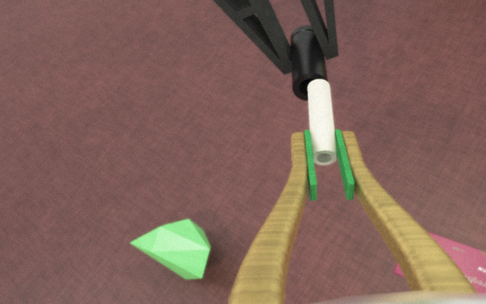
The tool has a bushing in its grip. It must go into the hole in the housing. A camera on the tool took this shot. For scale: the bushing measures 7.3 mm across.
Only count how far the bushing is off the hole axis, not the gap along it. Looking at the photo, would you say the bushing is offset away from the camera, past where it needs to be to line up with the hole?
No
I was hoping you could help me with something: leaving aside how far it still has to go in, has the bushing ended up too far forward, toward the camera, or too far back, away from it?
forward
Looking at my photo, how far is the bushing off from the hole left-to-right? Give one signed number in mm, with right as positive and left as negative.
+2.7 mm
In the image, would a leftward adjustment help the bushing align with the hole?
Yes
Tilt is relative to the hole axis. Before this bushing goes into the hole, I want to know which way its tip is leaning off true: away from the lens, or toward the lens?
Toward the lens
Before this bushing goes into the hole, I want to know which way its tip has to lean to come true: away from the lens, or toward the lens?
Away from the lens
